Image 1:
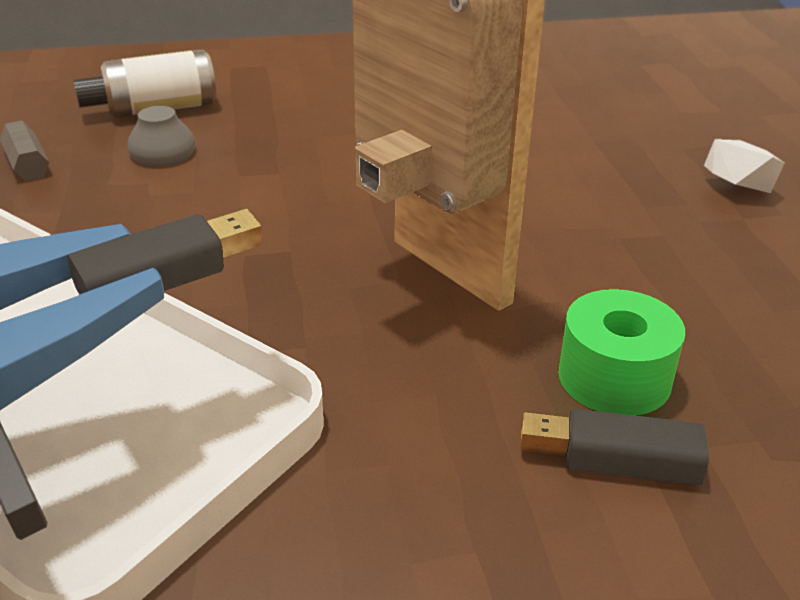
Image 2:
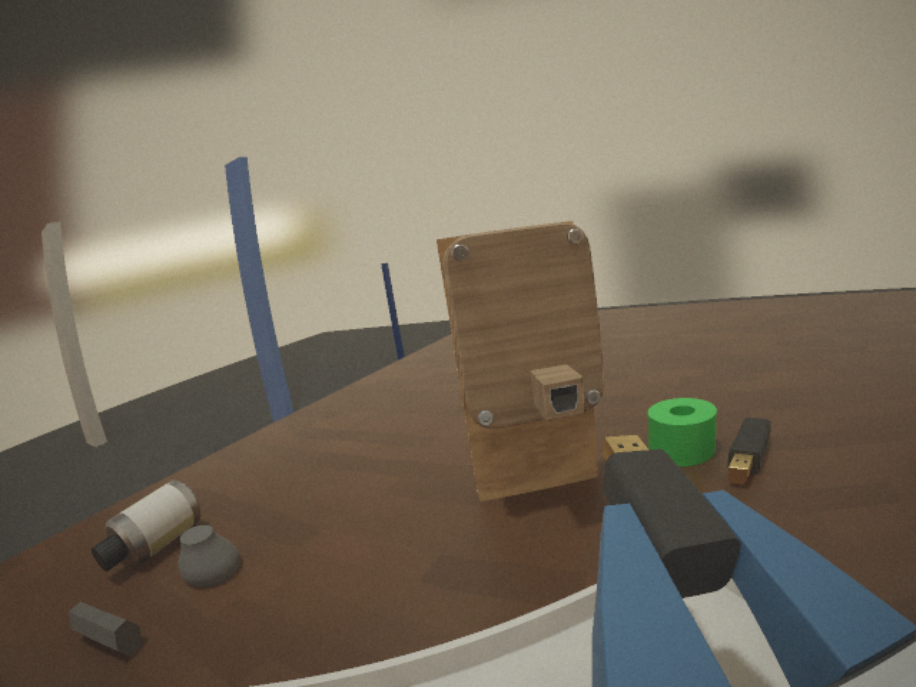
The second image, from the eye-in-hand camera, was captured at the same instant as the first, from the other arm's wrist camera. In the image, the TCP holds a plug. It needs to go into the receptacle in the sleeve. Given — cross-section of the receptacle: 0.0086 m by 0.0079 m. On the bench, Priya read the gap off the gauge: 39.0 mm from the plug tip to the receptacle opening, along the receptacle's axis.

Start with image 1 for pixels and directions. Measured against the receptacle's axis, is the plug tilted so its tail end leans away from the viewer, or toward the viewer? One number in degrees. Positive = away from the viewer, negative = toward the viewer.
5.4
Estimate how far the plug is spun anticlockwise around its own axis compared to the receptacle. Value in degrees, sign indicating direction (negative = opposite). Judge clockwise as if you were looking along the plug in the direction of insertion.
-6.9
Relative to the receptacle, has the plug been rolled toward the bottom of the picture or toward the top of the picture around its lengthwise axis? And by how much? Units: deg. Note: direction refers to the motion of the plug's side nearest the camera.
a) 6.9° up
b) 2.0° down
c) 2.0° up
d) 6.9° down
d
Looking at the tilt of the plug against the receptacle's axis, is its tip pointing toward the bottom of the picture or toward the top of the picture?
Down
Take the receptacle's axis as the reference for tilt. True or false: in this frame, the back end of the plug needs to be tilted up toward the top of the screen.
False
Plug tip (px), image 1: (255, 228)
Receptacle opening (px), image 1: (369, 175)
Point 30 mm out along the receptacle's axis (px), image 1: (279, 210)
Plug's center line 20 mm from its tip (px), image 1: (181, 251)
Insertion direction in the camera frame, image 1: [0.77, -0.37, 0.51]
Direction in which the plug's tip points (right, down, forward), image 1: [0.84, -0.32, 0.44]
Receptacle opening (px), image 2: (564, 399)
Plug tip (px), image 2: (619, 449)
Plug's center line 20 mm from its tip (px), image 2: (646, 491)
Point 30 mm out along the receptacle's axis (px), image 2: (598, 434)
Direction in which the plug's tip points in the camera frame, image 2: [0.04, -0.20, 0.98]
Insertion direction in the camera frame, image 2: [-0.07, -0.18, 0.98]
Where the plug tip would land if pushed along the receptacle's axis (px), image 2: (571, 400)
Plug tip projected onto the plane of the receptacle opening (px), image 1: (373, 181)
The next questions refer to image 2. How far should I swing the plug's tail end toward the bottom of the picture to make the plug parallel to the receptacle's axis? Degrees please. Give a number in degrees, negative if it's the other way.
-1.3
